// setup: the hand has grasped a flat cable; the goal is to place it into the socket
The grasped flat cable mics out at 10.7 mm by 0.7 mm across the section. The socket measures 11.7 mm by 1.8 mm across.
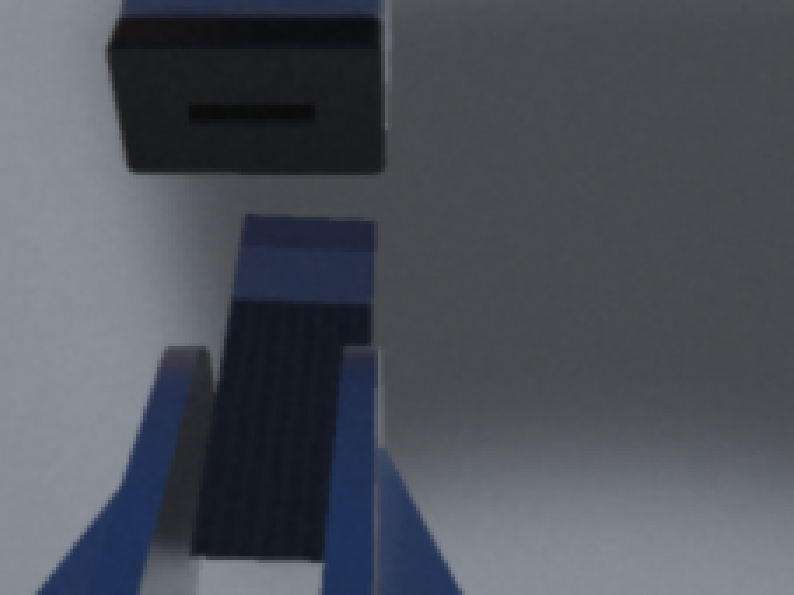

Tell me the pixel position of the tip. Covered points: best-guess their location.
(310, 220)
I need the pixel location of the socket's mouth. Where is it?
(250, 113)
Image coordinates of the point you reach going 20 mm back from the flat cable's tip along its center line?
(292, 403)
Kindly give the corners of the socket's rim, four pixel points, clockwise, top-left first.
(186, 106), (311, 106), (312, 121), (188, 121)
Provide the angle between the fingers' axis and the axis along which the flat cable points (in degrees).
1
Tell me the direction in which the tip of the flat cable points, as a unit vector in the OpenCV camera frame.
[-0.01, -0.61, 0.79]
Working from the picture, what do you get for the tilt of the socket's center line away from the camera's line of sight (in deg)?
37
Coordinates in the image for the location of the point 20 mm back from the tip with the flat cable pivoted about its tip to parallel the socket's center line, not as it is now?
(290, 406)
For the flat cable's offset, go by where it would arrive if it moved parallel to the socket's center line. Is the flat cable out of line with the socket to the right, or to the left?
right
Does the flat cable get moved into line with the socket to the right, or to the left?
left
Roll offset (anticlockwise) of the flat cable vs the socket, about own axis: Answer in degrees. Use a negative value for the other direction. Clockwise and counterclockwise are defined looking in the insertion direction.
-4
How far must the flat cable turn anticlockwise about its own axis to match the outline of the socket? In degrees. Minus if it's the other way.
4
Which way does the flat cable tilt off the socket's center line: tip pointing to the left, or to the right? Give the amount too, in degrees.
0°
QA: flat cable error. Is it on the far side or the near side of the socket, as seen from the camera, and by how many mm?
Near side, 4.6 mm
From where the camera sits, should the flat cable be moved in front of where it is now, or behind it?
behind
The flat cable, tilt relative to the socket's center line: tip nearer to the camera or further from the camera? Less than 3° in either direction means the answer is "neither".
neither
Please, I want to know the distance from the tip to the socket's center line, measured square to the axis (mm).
8.0
